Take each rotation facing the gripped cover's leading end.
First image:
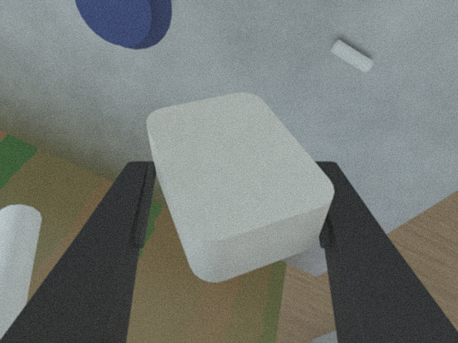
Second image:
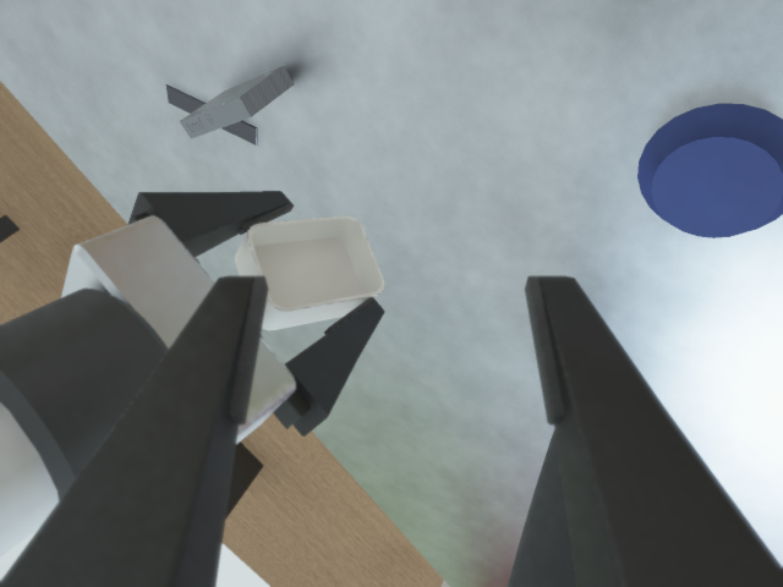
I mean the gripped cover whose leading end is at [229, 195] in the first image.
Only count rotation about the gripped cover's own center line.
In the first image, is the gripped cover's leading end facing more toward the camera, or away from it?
Away
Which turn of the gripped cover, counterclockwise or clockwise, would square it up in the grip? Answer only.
Counterclockwise
